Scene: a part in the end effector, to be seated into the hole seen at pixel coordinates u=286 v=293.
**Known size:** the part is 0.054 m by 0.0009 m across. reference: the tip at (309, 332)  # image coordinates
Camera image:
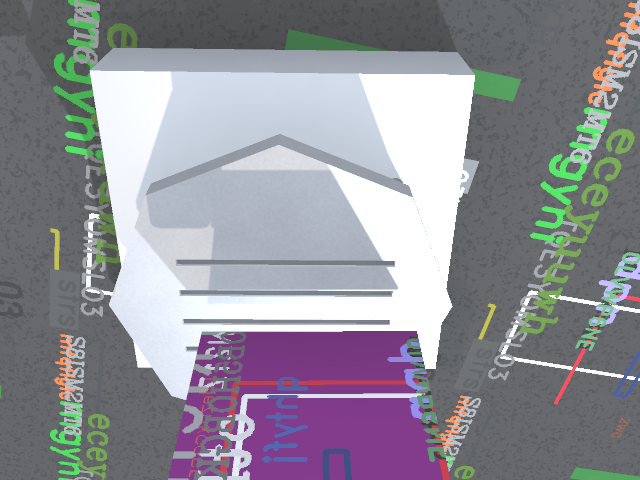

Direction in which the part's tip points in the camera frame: [-0.01, -0.50, 0.86]

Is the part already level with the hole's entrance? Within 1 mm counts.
No

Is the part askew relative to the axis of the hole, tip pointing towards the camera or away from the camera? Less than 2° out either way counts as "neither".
neither

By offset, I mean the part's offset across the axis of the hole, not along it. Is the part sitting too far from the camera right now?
Yes
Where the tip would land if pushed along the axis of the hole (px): (309, 312)
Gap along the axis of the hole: 8.3 mm
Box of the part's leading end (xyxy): [207, 330, 411, 333]

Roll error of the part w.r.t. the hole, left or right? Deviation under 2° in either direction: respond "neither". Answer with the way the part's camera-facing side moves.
neither
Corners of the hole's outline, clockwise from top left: (184, 291), (387, 292), (387, 296), (184, 295)
